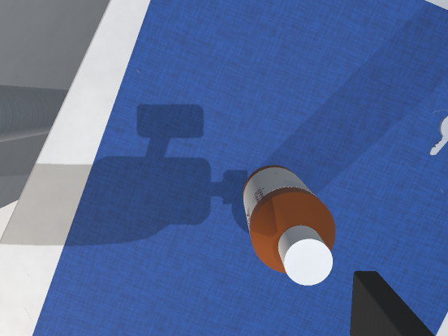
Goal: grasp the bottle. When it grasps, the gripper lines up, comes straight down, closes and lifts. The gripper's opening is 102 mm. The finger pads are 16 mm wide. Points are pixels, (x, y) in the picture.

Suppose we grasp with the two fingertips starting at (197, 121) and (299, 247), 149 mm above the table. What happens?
A finger hits the bottle on the way in.
